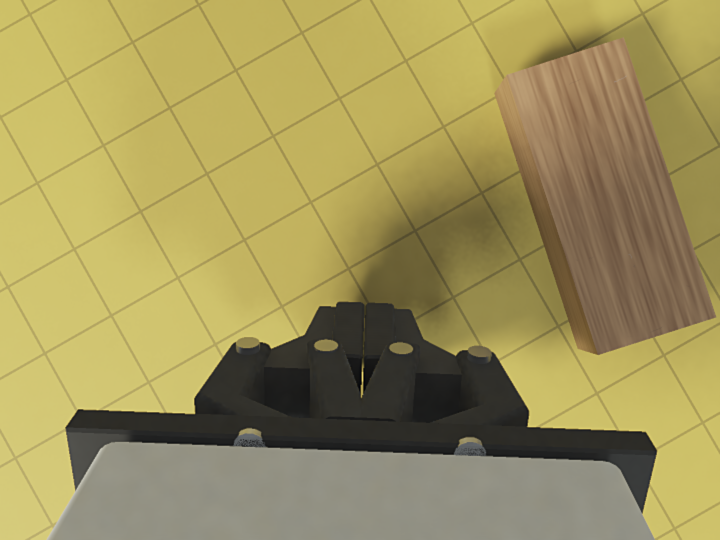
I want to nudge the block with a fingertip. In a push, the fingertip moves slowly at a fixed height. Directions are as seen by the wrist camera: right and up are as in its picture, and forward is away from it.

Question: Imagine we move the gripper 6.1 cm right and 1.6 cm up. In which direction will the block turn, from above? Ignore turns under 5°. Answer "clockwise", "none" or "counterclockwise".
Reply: counterclockwise

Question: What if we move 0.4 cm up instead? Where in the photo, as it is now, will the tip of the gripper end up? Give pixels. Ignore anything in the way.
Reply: (363, 325)

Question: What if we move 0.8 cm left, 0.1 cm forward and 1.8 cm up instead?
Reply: (330, 264)
